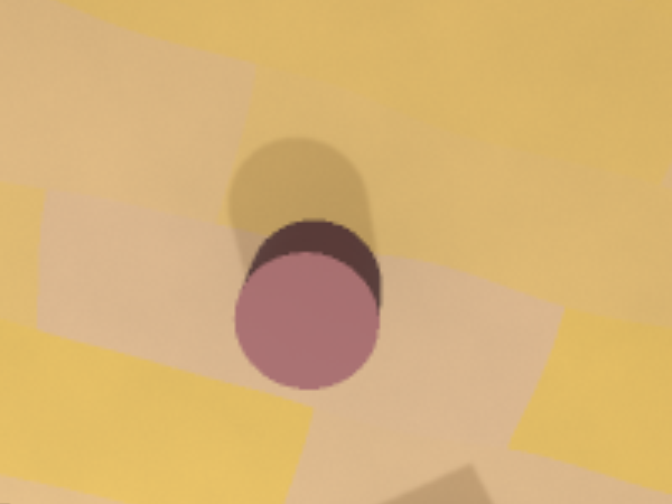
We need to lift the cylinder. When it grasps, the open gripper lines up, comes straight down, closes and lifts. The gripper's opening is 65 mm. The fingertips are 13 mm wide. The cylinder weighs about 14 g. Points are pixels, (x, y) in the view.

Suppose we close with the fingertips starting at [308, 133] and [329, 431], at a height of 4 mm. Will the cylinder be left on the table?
No.
